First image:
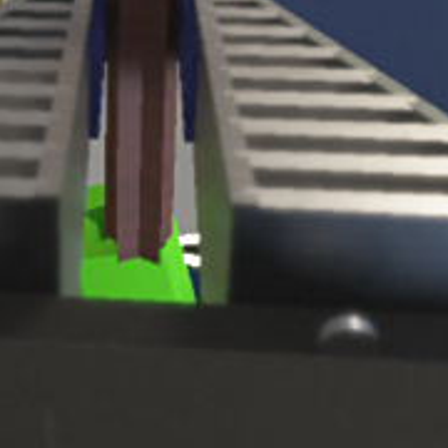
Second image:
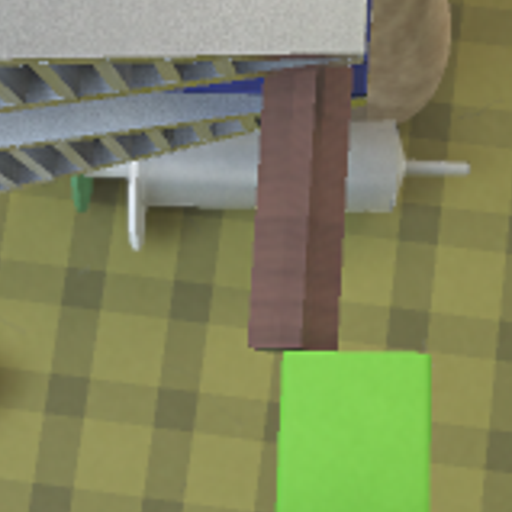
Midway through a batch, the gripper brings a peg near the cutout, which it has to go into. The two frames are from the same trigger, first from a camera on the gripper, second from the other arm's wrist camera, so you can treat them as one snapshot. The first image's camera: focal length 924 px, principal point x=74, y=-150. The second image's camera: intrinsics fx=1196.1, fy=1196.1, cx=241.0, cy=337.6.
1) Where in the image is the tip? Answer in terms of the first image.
x=138, y=243
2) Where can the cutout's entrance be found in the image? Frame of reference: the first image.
x=118, y=216
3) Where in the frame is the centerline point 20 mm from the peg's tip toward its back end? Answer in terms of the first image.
x=140, y=146
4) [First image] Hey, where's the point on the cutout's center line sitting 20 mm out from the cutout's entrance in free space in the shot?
x=93, y=127
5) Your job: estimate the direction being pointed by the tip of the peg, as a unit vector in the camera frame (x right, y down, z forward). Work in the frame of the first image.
[0.01, 0.94, 0.33]
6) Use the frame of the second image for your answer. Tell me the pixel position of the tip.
x=289, y=351
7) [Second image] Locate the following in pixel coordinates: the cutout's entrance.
x=357, y=372
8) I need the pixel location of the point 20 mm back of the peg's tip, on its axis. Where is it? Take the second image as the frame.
x=298, y=197
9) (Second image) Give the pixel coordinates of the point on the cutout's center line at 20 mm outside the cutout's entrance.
x=361, y=230
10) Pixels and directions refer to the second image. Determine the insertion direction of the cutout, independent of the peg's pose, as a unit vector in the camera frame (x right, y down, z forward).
[-0.05, 0.95, -0.31]
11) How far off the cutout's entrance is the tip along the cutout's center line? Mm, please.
1.5 mm
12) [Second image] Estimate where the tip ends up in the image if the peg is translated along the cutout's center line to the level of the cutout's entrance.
x=288, y=362
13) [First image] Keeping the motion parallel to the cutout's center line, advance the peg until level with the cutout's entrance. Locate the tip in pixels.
x=140, y=249
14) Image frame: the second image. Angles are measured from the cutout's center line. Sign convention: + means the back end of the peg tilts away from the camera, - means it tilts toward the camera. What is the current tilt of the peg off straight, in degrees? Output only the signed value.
-13
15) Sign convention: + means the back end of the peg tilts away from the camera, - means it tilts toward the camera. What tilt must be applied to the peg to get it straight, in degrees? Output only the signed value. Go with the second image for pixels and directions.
+13
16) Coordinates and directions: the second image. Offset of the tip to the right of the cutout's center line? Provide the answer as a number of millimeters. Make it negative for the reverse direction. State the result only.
-8.9
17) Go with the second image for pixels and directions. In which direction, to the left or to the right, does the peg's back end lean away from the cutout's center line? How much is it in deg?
Right, 1°
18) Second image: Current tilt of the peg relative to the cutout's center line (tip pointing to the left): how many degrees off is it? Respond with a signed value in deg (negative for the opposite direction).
1
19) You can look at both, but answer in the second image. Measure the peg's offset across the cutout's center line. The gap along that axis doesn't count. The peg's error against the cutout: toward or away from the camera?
Toward
